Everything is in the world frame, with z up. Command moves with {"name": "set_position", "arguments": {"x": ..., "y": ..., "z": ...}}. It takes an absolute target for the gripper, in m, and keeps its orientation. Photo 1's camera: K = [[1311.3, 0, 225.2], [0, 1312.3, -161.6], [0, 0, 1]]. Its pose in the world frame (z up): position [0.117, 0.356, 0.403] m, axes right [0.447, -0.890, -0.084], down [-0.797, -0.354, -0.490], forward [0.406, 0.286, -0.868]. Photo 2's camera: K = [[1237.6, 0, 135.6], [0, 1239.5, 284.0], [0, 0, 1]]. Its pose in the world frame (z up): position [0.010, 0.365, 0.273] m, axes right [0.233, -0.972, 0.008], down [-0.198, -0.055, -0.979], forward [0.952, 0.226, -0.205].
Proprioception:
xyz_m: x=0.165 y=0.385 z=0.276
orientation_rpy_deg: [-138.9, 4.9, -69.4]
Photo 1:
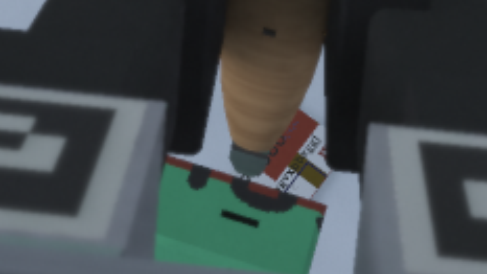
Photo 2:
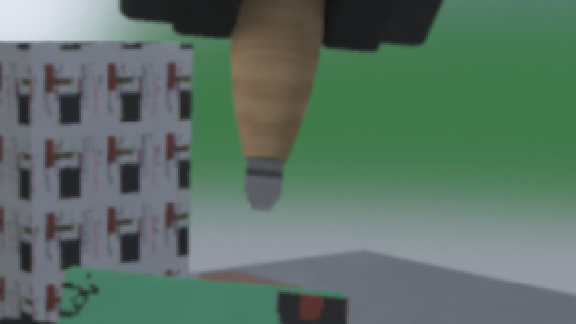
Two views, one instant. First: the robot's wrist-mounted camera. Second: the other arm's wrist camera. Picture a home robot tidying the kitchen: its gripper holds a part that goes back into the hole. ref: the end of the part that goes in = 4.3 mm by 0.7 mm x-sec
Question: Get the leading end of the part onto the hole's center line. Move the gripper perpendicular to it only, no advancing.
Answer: {"name": "set_position", "arguments": {"x": 0.166, "y": 0.385, "z": 0.275}}
